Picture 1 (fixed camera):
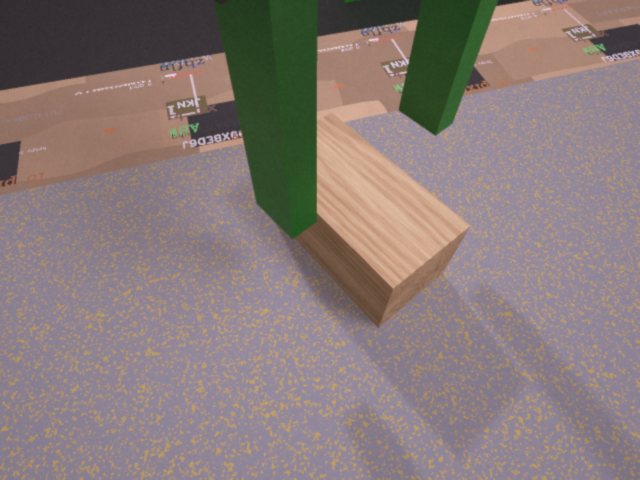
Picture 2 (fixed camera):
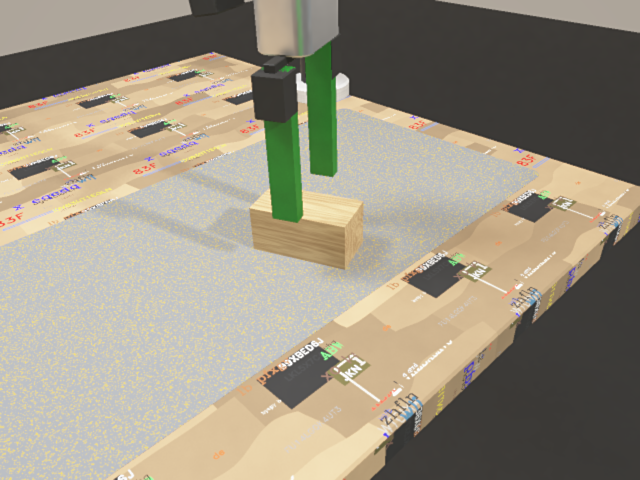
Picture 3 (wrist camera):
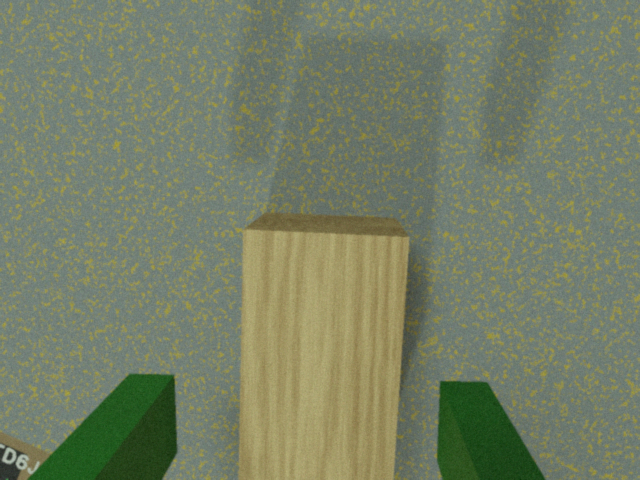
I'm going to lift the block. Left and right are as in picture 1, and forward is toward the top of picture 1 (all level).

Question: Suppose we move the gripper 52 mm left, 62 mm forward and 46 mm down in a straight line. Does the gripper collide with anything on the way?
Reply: No
